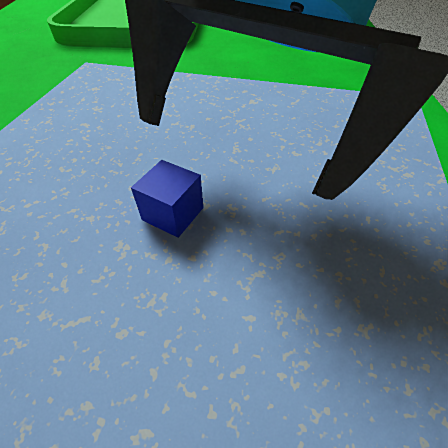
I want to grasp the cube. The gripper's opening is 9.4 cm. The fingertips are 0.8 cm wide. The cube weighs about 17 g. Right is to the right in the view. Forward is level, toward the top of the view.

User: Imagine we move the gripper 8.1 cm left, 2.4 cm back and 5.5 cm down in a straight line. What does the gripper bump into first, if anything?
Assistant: The table
